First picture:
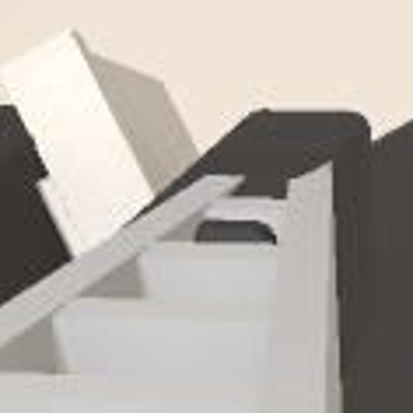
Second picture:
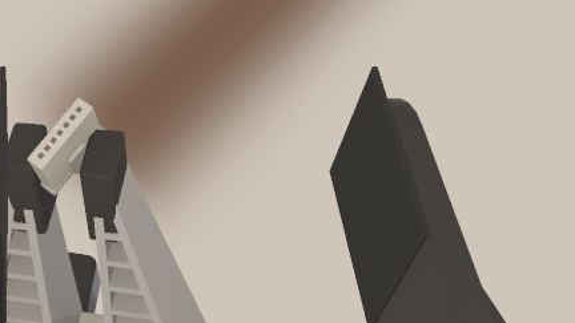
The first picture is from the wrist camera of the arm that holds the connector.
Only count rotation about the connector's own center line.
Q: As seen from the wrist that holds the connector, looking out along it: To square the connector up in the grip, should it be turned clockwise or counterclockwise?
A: clockwise

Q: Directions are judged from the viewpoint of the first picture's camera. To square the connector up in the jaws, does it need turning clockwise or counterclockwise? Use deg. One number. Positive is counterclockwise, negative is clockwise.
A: -30

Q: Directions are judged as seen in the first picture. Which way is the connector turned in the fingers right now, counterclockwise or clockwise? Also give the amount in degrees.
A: 30° counterclockwise

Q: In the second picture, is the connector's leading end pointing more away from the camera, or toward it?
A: toward
